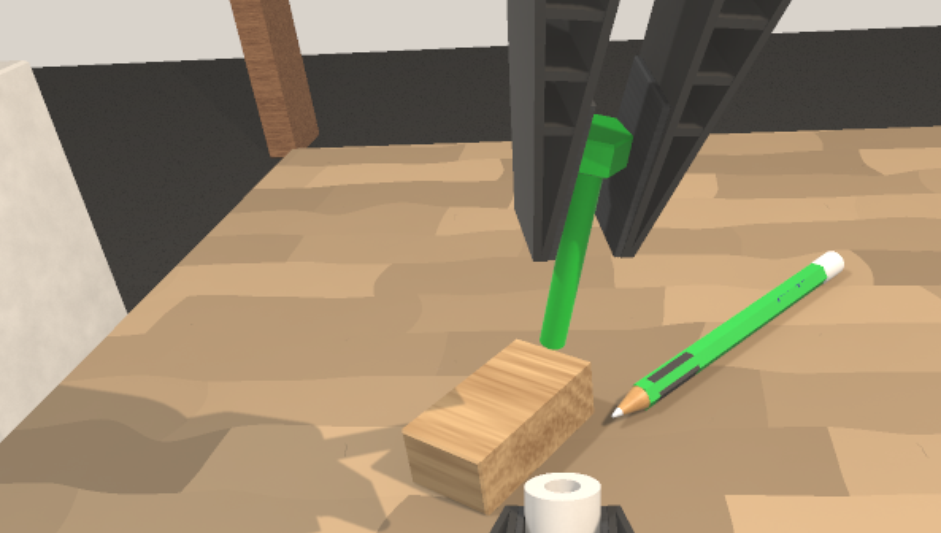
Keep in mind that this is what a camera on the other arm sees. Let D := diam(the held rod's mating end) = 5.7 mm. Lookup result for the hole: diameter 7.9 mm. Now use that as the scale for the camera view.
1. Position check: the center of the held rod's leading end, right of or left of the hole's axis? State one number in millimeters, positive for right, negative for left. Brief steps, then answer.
Leading end at [552, 342], hole at [562, 486]
Gap along the axis ≈ 29.8 mm
Pushed straight in, it lands at [553, 471]
Its miss has a component of 9.5 px left
Scale that way ≈ 4.55 px/mm
Offset = 9.5 / 4.55 = 2.1 mm
=> -2.1
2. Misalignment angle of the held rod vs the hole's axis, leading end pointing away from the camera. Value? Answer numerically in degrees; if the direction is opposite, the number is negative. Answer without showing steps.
28
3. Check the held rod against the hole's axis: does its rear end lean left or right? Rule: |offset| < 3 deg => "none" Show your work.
Leading end at [552, 342]
50 mm back along its center line: [596, 135]
If it were straight, that would be at [550, 104]
The difference has a component of 43.3 px right
At about 5.17 px/mm, that's 43.3 / 5.17 = 8.4 mm
Its rear end leans asin(8.4 / 50) = 10° that way, so its leading end points left
=> Right
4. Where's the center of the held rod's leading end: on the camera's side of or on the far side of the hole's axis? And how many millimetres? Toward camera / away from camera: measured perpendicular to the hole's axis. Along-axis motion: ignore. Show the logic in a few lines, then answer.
Leading end at [552, 342], hole at [562, 486]
Gap along the axis ≈ 29.8 mm
Pushed straight in, it lands at [553, 471]
Its miss has a component of 14.2 px away from the camera
Scale that way ≈ 1.66 px/mm
Offset = 14.2 / 1.66 = 8.6 mm
=> Far side, 8.6 mm
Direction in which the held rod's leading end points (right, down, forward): [-0.18, 0.75, 0.63]
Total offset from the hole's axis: 8.8 mm
